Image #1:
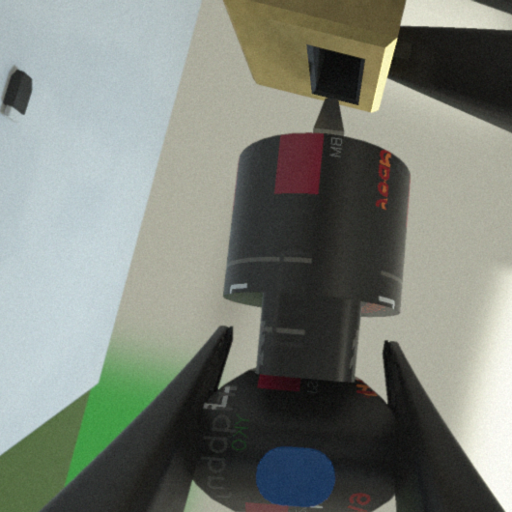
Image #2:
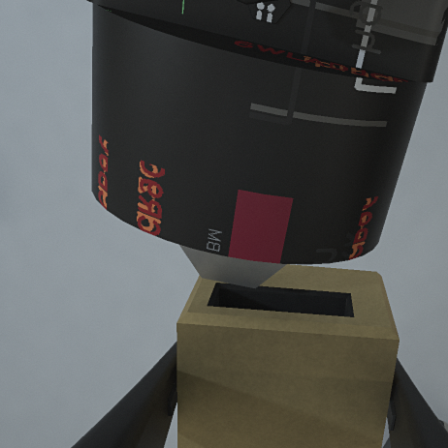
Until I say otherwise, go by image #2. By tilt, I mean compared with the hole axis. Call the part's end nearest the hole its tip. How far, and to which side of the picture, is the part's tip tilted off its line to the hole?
6° to the left
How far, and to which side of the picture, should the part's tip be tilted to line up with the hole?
6° to the right
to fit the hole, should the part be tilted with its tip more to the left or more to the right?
right
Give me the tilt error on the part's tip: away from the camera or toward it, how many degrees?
Away from the camera, 9°
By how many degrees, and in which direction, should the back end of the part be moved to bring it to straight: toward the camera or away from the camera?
9°, away from the camera
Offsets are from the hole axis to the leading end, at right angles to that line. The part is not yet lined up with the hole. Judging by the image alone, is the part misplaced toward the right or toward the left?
Toward the left
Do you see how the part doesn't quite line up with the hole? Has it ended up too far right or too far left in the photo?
It's ended up too far left.
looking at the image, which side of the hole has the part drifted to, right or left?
left
